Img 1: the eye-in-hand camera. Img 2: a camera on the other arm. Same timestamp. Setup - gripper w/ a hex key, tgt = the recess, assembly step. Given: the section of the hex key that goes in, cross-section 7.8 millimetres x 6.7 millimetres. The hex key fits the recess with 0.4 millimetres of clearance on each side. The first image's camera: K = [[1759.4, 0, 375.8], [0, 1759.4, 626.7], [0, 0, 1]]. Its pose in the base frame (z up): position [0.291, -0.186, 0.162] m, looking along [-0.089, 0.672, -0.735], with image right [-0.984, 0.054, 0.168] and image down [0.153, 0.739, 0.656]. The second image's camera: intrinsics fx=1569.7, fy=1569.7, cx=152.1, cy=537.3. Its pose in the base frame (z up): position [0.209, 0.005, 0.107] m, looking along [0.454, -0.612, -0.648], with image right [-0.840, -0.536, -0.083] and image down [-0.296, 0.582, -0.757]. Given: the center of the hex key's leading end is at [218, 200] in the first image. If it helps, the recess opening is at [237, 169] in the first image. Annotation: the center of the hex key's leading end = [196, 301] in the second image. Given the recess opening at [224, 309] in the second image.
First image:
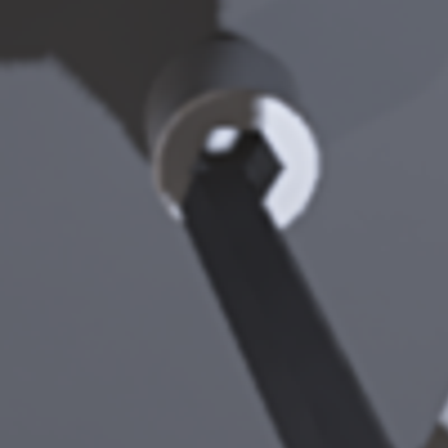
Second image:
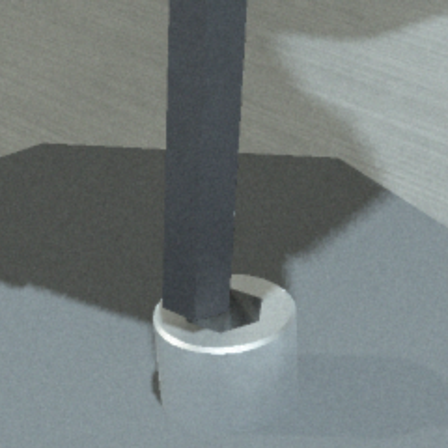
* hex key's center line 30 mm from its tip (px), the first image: [310, 389]
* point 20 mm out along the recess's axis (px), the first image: [265, 285]
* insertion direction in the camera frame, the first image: [-0.17, -0.66, 0.74]
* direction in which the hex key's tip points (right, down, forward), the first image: [-0.29, -0.65, 0.70]
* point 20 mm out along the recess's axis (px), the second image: [212, 130]
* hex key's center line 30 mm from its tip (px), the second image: [207, 28]
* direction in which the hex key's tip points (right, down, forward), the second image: [-0.01, 0.70, 0.72]
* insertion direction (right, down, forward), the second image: [0.08, 0.76, 0.65]
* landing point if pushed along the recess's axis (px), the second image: [197, 314]
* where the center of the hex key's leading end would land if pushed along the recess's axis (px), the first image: [217, 192]
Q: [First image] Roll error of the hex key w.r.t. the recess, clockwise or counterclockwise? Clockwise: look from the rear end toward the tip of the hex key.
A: counterclockwise
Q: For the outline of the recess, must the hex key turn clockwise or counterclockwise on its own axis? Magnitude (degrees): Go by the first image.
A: clockwise, 3.3°
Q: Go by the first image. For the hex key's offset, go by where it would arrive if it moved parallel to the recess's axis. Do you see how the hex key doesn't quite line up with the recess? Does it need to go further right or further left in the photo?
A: It needs to go further right.
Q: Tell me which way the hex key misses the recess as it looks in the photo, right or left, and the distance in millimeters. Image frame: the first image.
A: Left, 2 millimeters
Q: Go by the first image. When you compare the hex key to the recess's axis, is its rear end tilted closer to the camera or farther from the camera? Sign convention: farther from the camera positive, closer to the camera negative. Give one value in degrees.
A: +2.1
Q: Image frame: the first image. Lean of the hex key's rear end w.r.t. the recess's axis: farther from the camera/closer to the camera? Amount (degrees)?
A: farther, 2.1°
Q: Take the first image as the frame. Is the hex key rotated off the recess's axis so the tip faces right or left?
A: left
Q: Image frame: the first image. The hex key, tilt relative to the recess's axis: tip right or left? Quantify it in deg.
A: left, 7.2°
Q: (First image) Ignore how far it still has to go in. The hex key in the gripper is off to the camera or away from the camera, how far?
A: Away from the camera, 2 mm.
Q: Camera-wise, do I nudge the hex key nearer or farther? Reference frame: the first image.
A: nearer
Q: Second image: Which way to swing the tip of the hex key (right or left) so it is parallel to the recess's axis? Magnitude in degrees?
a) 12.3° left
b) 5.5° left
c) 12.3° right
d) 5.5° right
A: d
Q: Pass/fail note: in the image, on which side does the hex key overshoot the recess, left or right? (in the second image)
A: Left
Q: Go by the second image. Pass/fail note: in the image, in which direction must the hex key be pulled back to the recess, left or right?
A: Right
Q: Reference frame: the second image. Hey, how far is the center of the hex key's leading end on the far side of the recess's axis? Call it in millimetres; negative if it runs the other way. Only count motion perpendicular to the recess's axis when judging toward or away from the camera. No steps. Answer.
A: 0
